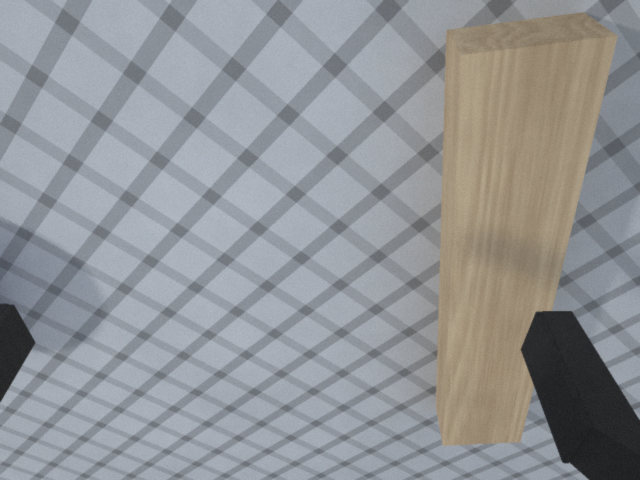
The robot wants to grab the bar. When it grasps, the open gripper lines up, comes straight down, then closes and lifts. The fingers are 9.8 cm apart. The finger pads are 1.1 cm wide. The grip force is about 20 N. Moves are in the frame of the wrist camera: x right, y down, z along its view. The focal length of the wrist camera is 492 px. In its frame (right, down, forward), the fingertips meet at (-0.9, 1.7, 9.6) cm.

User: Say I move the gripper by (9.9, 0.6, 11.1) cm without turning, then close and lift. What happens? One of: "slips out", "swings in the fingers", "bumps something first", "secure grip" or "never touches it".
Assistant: secure grip

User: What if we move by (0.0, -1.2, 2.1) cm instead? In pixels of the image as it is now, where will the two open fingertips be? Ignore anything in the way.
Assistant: (79, 259) and (489, 264)
